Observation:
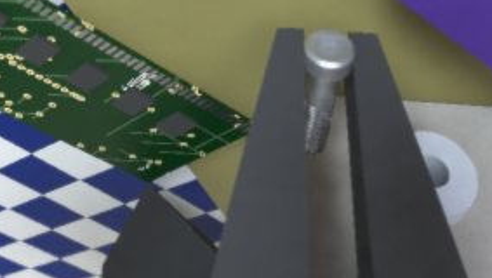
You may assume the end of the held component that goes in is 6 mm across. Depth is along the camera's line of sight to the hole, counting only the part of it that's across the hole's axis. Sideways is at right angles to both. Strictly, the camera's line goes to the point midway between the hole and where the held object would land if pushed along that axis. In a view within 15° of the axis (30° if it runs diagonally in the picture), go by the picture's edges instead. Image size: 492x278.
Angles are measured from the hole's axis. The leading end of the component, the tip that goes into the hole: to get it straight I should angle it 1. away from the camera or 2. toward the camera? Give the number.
1
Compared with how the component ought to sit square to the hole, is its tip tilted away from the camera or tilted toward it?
Toward it
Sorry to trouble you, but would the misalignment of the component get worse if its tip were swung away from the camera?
No
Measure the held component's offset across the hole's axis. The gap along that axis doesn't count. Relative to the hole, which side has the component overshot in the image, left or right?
Left
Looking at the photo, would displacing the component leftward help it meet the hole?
No
